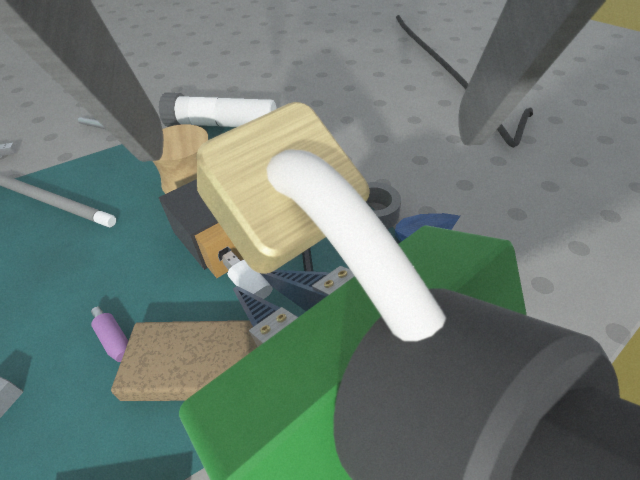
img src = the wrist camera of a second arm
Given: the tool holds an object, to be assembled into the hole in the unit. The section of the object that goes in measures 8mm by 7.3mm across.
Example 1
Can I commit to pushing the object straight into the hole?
Yes. It's lined up and straight, so push it straight in.
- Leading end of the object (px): (227, 256)
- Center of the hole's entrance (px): (224, 253)
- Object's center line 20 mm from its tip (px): (245, 276)
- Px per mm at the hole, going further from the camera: 1.1
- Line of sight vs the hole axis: 48.5°
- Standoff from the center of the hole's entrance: 4 mm
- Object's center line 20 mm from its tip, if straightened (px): (245, 276)
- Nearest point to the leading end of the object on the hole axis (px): (227, 257)
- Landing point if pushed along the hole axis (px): (224, 253)
